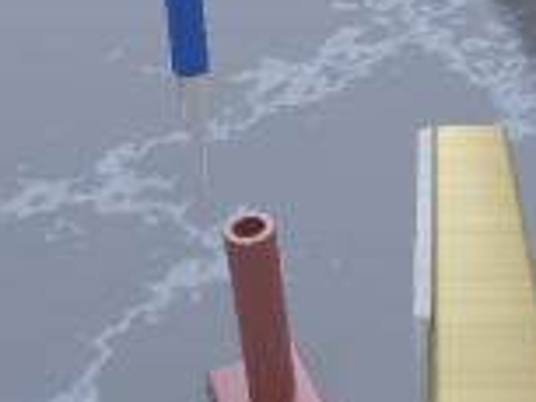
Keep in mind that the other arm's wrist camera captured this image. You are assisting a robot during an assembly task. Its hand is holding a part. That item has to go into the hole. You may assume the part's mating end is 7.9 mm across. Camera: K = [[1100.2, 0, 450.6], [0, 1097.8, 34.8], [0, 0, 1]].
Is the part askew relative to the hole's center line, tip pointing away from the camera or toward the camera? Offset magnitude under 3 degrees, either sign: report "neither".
toward
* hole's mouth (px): [248, 227]
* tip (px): [203, 190]
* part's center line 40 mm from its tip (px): [187, 31]
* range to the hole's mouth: 29.0 cm
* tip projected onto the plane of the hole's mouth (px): [211, 235]
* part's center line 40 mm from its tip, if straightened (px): [180, 49]
